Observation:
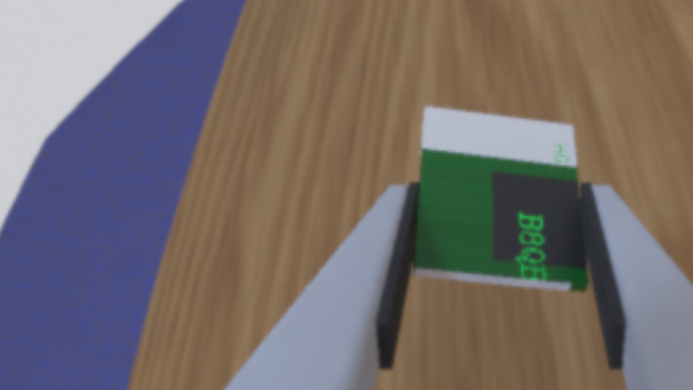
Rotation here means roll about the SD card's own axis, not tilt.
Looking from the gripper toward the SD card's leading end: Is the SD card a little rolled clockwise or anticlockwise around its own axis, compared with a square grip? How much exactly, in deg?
10° clockwise
